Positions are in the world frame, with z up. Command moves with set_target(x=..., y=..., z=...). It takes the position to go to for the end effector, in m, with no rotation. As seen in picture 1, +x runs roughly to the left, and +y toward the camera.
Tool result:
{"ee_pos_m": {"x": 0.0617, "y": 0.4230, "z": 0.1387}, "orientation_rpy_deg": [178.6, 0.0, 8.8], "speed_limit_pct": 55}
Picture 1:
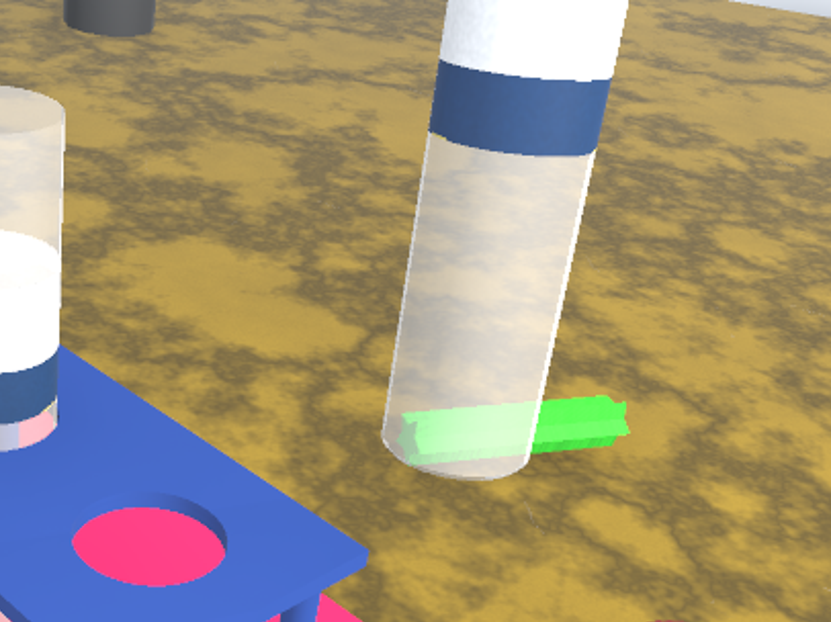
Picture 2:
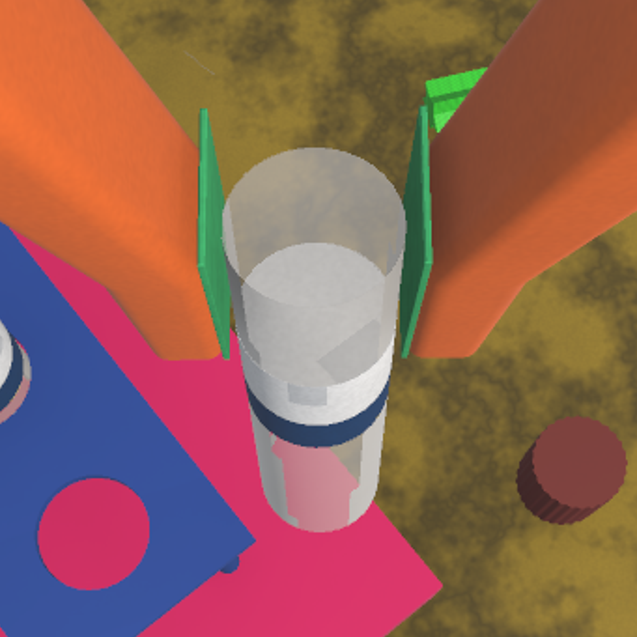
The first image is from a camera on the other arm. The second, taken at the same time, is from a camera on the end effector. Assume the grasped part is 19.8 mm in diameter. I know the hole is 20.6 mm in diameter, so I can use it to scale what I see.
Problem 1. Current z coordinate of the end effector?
0.1387 m
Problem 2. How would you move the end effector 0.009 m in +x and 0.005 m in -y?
set_target(x=0.0707, y=0.4180, z=0.1387)
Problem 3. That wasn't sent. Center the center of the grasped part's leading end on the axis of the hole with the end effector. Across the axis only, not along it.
set_target(x=0.1008, y=0.4365, z=0.1387)
